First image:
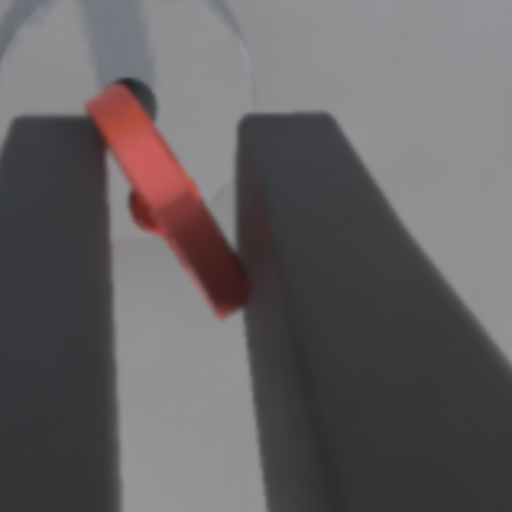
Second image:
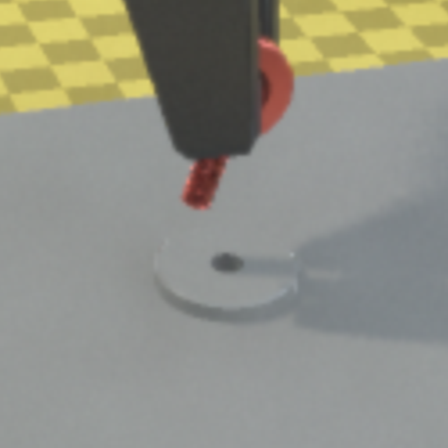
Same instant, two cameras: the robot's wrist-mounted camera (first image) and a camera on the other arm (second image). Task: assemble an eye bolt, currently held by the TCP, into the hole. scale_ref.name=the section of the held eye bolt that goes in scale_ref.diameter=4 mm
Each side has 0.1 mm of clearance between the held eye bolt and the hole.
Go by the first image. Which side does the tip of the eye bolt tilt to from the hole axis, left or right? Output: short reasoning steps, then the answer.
Tip at [159, 202]
20 mm back along its center line: [173, 199]
If it were straight, that would be at [252, 290]
The difference has a component of 75.3 px left
At about 18.48 px/mm, that's 75.3 / 18.48 = 4.1 mm
Its back end leans asin(4.1 / 20) = 12° that way, so its tip points right
Answer: Right
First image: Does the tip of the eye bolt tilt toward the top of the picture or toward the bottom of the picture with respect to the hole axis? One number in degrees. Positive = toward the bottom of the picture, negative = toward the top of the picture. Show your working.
Tip at [159, 202]
20 mm back along its center line: [173, 199]
If it were straight, that would be at [252, 290]
The difference has a component of 90.0 px toward the top of the picture
At about 18.62 px/mm, that's 90.0 / 18.62 = 4.8 mm
Its back end leans asin(4.8 / 20) = 14° that way, so its tip points toward the bottom of the picture
Answer: 14
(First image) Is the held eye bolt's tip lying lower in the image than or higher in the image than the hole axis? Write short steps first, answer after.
Tip at [159, 202], hole at [126, 109]
Gap along the axis ≈ 8.2 mm
Pushed straight in, it lands at [128, 174]
Its miss has a component of 64.7 px toward the bottom of the picture
Scale that way ≈ 14.8 px/mm
Offset = 64.7 / 14.8 = 4.4 mm
Answer: Lower
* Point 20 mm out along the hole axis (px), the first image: [208, 175]
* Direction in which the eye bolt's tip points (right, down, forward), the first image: [0.02, 0.11, 0.99]
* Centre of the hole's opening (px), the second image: [226, 263]
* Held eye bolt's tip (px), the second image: [195, 202]
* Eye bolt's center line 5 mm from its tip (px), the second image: [208, 167]
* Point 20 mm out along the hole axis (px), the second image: [235, 124]
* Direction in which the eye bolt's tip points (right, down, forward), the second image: [-0.32, 0.84, 0.44]
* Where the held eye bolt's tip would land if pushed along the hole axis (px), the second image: [192, 258]
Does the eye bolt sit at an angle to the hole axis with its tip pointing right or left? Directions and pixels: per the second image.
Left
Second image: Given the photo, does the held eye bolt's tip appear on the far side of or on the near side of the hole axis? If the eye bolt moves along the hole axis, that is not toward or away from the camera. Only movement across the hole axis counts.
Far side
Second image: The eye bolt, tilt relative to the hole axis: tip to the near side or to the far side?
Near side
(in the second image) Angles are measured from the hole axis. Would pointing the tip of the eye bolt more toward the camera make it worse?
Yes
